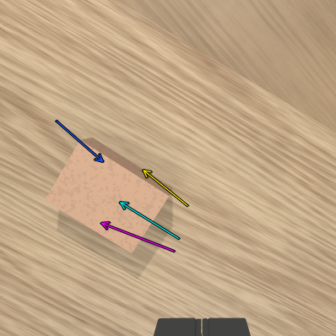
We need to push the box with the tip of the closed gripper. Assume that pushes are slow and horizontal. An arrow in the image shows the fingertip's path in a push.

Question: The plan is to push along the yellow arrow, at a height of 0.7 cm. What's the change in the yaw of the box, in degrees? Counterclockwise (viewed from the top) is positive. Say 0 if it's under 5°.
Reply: 38
